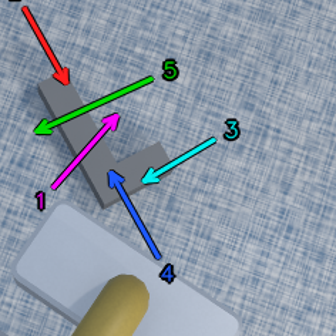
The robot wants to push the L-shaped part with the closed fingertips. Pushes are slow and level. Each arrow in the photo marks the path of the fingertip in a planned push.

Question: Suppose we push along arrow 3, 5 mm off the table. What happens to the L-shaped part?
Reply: It slides, and turns clockwise by about 20° (seen from above).

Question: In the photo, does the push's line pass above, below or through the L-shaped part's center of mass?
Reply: Below it

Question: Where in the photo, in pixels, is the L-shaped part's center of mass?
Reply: [99, 147]

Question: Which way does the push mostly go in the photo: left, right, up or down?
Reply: left

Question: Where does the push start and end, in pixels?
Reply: From [213, 140] to [144, 180]
